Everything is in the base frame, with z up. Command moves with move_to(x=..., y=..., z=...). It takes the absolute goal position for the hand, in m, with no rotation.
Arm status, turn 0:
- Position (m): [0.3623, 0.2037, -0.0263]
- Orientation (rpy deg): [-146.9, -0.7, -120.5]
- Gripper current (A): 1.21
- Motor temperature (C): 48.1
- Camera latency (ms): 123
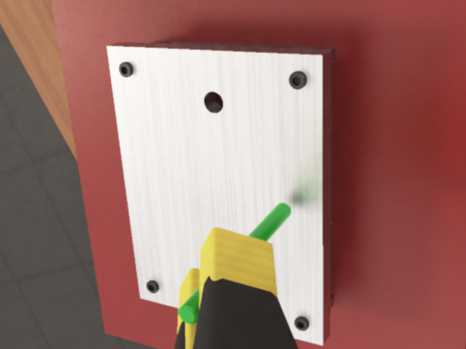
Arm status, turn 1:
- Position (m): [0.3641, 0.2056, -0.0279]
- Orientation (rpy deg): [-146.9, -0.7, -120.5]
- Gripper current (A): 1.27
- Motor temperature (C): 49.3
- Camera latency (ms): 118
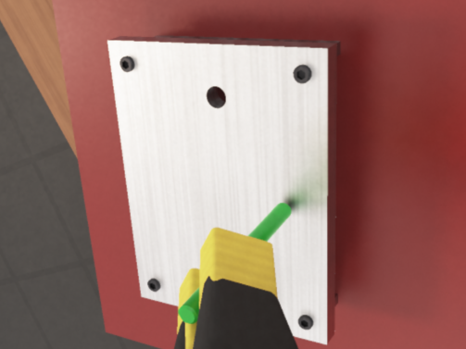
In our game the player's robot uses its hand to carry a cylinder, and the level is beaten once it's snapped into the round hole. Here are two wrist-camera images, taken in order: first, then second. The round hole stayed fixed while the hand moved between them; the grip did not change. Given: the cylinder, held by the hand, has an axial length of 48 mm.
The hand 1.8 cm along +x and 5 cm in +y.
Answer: move_to(x=0.3821, y=0.2556, z=-0.0279)
